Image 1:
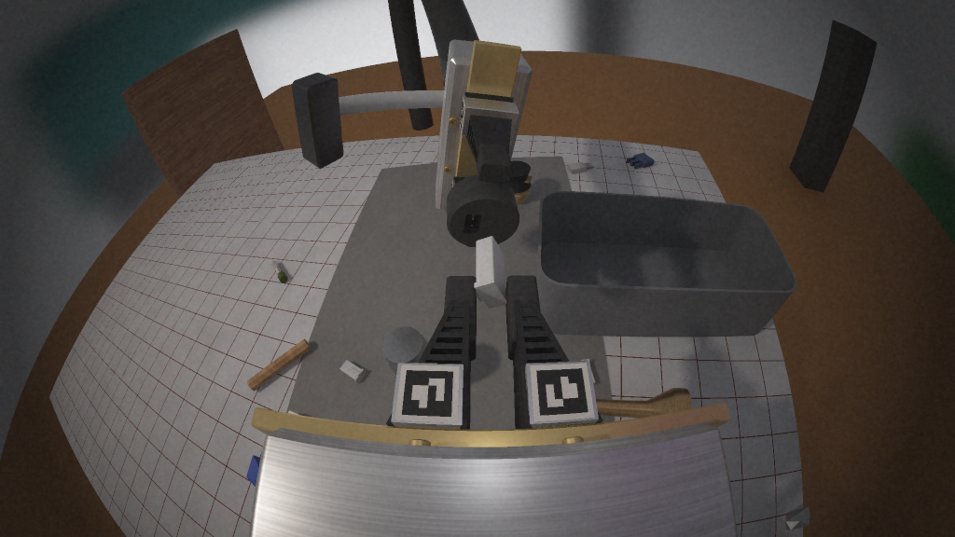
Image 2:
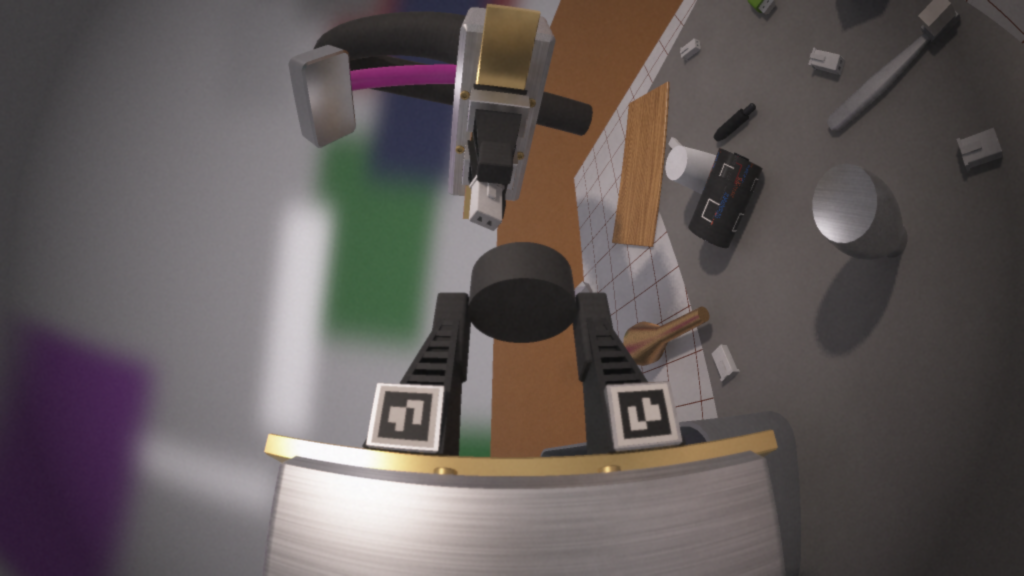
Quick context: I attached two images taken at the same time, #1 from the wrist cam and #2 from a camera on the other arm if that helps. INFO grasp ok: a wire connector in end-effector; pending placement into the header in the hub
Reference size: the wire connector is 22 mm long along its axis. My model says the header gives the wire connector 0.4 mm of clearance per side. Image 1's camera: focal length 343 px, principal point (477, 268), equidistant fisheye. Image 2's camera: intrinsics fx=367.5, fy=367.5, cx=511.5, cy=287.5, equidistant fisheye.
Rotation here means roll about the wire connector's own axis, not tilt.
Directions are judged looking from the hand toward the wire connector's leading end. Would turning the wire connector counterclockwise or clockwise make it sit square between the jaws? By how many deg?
Clockwise, 24 deg
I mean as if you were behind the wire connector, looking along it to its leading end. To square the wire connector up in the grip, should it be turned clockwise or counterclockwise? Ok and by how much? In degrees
Clockwise, 24 deg
